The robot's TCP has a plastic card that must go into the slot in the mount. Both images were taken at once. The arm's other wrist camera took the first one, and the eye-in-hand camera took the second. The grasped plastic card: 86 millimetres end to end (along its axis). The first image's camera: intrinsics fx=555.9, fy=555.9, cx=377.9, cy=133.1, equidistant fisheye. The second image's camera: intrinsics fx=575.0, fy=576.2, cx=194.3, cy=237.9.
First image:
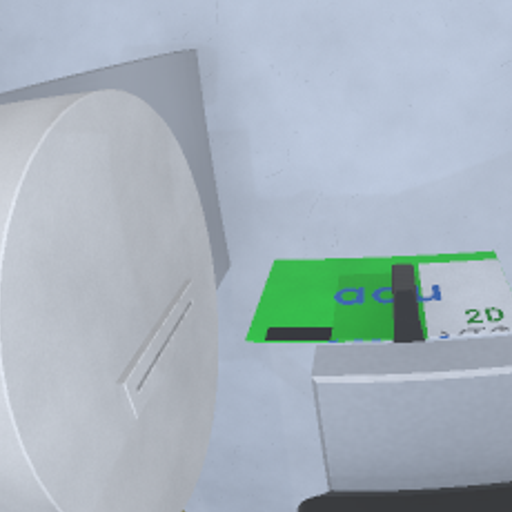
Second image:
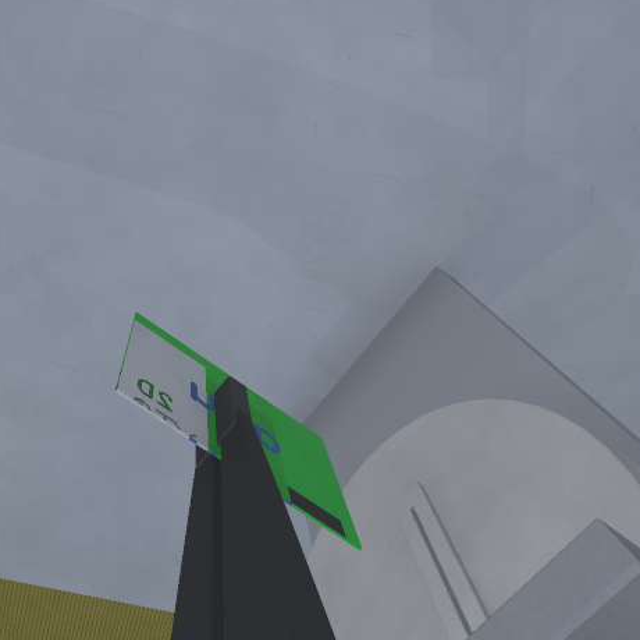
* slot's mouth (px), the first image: (168, 341)
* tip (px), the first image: (261, 296)
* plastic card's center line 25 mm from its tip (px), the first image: (332, 295)
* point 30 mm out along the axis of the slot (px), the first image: (254, 341)
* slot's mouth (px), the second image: (440, 572)
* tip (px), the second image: (339, 487)
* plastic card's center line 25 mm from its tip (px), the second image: (280, 448)
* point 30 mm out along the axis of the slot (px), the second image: (362, 525)
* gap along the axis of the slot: 28.9 mm
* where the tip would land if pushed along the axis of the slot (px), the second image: (406, 528)
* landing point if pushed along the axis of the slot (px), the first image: (184, 297)
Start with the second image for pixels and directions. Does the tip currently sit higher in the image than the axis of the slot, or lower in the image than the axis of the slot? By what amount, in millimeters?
6.4 mm higher
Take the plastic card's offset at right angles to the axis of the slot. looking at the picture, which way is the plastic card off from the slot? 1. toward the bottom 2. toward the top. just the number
2
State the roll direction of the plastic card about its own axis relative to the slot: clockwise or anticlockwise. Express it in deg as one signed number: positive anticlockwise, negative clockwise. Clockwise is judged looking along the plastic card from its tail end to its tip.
2
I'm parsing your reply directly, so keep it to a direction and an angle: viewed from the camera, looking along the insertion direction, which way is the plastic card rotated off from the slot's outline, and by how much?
counterclockwise 2°
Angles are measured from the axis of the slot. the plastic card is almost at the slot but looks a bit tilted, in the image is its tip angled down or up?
its tip is angled down.
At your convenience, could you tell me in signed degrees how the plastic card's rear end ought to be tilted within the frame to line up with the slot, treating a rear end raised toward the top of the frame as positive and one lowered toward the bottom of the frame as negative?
-2°
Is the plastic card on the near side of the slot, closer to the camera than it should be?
No
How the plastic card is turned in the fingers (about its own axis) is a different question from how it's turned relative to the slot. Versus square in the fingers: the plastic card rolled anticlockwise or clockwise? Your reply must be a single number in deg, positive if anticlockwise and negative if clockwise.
0
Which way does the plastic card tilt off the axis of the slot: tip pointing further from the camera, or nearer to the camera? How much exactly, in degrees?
1 degree further
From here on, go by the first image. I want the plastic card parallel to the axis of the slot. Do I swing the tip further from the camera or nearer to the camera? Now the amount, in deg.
1 degree further
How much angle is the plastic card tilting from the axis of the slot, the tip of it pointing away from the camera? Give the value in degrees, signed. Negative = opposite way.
-1
